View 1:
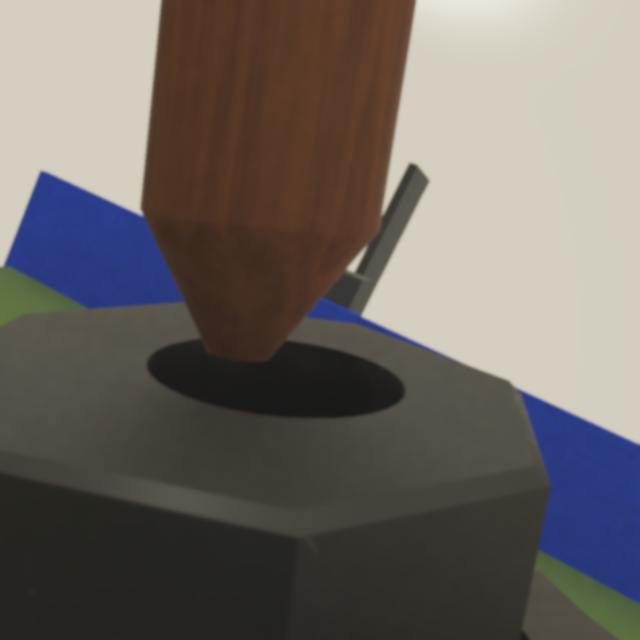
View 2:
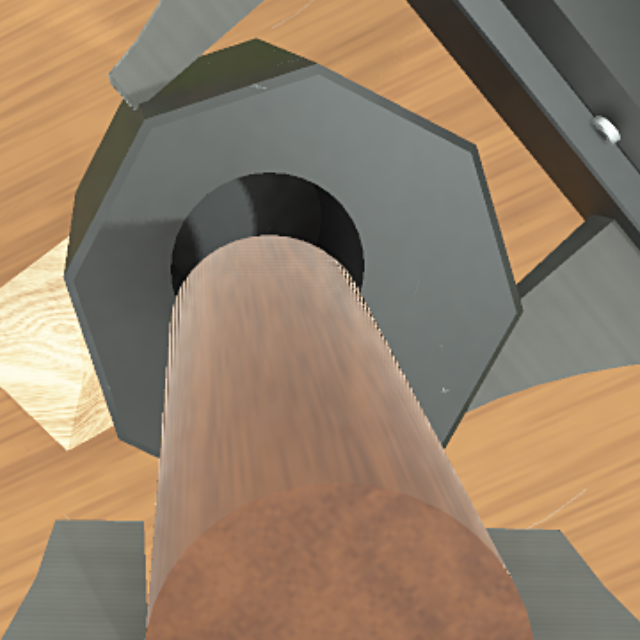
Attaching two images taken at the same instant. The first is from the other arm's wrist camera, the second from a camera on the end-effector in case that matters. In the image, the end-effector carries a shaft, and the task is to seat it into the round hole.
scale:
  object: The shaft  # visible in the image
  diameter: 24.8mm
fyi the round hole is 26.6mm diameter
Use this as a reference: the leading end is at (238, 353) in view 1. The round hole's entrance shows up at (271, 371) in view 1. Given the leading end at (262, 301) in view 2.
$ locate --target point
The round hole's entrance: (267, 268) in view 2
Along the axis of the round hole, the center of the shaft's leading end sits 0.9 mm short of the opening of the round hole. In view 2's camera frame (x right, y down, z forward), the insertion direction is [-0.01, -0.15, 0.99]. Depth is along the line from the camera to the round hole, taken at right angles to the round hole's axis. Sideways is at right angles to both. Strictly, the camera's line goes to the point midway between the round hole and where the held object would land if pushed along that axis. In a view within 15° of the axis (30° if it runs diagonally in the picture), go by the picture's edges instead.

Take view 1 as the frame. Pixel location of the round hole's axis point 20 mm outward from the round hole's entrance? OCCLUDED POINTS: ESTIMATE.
(290, 182)

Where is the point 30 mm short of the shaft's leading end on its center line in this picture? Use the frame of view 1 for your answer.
(275, 70)

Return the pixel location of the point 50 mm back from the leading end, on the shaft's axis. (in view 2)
(289, 435)

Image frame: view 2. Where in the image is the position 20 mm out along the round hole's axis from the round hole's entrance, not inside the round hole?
(289, 307)

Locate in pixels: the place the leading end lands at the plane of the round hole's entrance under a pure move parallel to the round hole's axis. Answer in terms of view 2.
(261, 300)

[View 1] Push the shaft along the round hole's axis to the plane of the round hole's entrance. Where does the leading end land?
(237, 360)

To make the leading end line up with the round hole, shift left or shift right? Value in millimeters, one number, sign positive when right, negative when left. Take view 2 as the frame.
2.7

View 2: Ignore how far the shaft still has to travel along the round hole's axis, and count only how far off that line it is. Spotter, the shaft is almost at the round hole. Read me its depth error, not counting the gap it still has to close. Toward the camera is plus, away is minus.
-3.7 mm

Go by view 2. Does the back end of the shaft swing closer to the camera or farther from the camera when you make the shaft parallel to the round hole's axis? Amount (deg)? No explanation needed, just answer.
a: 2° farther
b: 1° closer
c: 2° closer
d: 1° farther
a

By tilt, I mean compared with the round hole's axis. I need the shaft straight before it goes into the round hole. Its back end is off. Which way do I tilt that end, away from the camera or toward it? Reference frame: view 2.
Away from the camera.

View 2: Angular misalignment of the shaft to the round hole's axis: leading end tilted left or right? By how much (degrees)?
Right, 4°
